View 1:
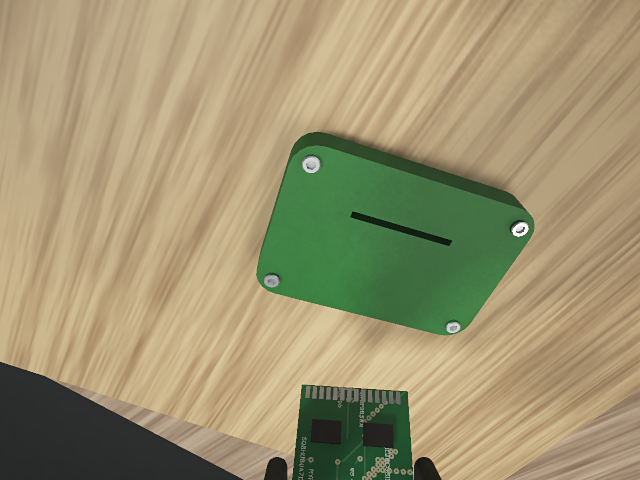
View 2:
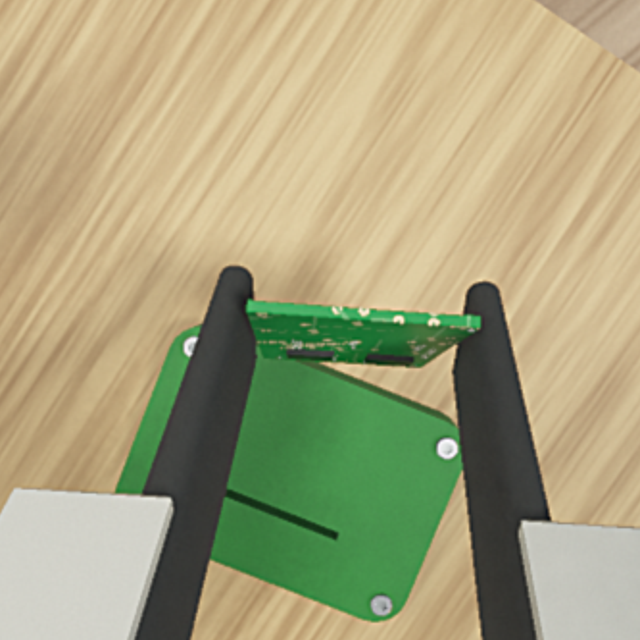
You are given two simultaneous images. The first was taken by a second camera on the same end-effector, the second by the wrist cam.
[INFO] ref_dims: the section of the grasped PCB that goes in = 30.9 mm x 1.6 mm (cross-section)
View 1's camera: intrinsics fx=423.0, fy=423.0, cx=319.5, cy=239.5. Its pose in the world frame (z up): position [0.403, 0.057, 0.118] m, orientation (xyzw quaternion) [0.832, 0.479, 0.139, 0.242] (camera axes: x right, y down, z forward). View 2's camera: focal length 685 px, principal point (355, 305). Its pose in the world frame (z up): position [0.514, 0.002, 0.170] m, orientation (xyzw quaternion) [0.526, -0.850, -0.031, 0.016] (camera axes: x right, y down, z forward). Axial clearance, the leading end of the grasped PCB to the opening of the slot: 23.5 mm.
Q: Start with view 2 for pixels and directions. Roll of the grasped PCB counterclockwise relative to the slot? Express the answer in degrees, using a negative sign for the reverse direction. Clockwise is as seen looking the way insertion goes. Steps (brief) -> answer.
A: Across its leading end, its midline runs from (263, 354) to (420, 364)
Matched to the slot, that would run from (269, 330) to (416, 389)
So it's rolled about 18° counterclockwise
Answer: 18

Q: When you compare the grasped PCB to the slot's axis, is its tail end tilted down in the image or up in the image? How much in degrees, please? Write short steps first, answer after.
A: Leading end at (342, 359)
30 mm back along its center line: (355, 333)
If it were straight, that would be at (338, 388)
The difference has a component of 53.9 px up in the image
At about 6.51 px/mm, that's 53.9 / 6.51 = 8.3 mm
Its tail end leans asin(8.3 / 30) = 16° that way, so its leading end points down in the image
Answer: up, 16°

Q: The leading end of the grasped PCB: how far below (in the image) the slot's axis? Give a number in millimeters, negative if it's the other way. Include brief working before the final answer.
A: Leading end at (342, 359), slot at (276, 512)
Gap along the axis ≈ 23.5 mm
Pushed straight in, it lands at (345, 344)
Its miss has a component of 167.8 px up in the image
Scale that way ≈ 4.25 px/mm
Offset = 167.8 / 4.25 = 39.5 mm
Answer: -39.5

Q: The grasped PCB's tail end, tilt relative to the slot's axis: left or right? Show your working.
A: Leading end at (342, 359)
30 mm back along its center line: (355, 333)
If it were straight, that would be at (338, 388)
The difference has a component of 17.4 px right
At about 6.54 px/mm, that's 17.4 / 6.54 = 2.7 mm
Its tail end leans asin(2.7 / 30) = 5° that way, so its leading end points left
Answer: right
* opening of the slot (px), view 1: (402, 229)
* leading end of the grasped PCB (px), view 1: (354, 388)
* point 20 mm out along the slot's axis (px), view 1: (415, 270)
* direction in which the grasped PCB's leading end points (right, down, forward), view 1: [0.07, -0.75, 0.66]
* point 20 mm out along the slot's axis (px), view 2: (264, 548)
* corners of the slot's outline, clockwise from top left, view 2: (215, 483), (339, 532), (336, 540), (212, 491)
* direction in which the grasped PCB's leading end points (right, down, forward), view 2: [-0.08, 0.21, 0.97]
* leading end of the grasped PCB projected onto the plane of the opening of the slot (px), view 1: (349, 330)

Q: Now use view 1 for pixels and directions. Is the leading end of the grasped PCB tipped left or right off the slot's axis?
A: right

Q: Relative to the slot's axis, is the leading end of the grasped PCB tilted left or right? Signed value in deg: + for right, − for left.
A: 7
